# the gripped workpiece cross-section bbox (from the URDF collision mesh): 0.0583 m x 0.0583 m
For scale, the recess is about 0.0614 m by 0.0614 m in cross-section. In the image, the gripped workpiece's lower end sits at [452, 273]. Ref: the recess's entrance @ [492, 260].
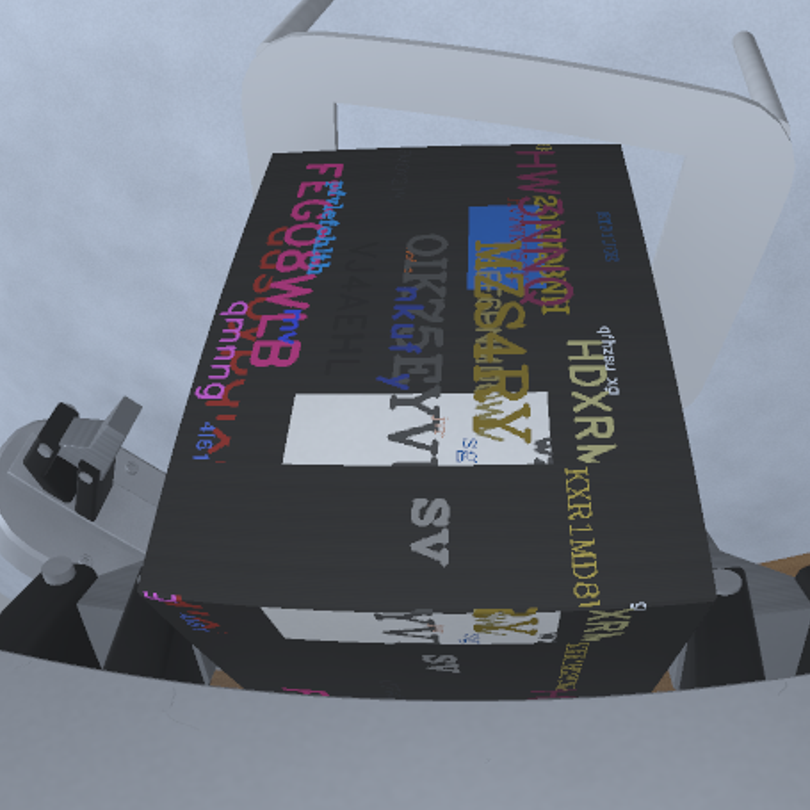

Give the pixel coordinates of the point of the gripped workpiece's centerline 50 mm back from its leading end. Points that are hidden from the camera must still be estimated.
[444, 508]
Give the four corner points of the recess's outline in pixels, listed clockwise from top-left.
[333, 102], [687, 156], [614, 384], [347, 340]
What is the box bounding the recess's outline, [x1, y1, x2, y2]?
[333, 102, 687, 384]
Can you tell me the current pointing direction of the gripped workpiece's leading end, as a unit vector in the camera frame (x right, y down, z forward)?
[-0.01, -0.72, 0.69]
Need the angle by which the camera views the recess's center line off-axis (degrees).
41 deg
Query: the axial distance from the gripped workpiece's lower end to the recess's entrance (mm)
5.0 mm
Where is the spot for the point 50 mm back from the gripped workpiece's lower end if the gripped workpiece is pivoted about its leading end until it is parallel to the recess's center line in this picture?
[395, 500]
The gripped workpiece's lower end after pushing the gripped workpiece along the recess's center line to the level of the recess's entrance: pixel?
[457, 256]
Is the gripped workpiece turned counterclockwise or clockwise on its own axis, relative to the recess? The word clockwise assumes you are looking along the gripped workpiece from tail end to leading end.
Counterclockwise
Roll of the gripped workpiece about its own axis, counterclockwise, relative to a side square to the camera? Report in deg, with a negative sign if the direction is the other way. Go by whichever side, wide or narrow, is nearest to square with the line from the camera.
5
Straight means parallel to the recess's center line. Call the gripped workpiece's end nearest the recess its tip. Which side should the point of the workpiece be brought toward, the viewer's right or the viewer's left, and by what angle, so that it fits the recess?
The viewer's right, 8°
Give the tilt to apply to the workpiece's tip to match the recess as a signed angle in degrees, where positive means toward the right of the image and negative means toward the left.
+8°
